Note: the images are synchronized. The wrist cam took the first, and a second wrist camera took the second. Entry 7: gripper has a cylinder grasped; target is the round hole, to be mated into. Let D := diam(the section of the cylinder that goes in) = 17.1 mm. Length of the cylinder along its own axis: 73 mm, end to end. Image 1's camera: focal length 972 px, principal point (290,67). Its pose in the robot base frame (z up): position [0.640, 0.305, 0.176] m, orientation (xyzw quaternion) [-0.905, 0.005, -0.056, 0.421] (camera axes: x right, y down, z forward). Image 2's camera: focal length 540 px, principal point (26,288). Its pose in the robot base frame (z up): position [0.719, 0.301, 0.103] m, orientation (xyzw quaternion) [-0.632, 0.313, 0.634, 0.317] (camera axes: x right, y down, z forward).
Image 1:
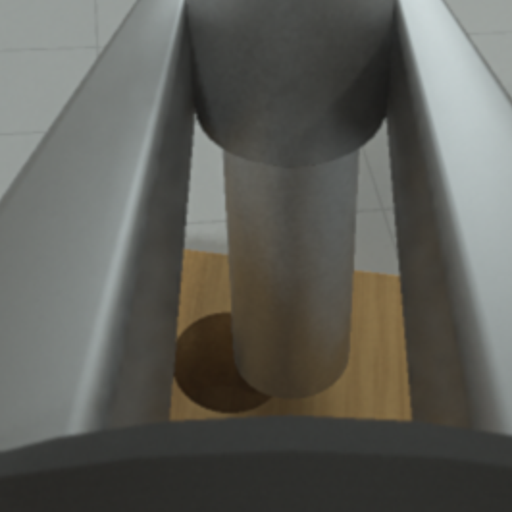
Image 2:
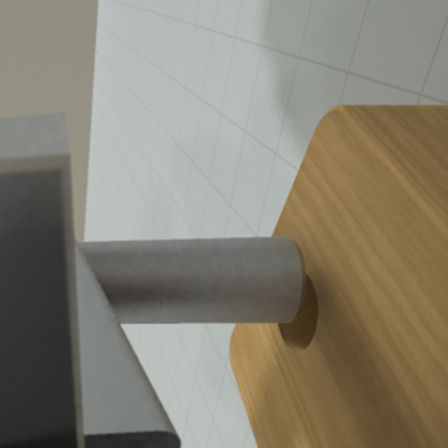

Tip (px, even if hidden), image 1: (291,354)
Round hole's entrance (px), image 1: (229,360)
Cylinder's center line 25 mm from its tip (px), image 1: (291,231)
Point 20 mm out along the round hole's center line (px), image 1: (237,277)
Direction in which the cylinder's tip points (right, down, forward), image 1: [0.00, 0.82, 0.57]
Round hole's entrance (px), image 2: (295,309)
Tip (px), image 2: (291,279)
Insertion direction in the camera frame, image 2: [1.00, 0.00, 0.00]
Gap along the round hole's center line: 4.1 mm
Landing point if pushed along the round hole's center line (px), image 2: (312,279)
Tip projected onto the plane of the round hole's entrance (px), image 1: (289,369)
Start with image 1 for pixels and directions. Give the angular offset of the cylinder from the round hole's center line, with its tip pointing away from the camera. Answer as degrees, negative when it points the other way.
-5
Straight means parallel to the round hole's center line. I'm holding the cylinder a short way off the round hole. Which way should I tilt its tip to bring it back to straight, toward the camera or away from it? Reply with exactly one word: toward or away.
away
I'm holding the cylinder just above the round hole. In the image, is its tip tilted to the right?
Yes
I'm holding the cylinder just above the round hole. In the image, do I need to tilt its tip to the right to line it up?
No
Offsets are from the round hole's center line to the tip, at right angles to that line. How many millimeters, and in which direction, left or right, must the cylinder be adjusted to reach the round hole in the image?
9.1 mm, left
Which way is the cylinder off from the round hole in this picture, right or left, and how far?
Right, 9.1 mm
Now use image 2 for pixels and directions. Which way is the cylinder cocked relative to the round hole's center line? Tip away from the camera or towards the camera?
Towards
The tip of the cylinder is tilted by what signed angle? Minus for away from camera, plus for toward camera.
+8°
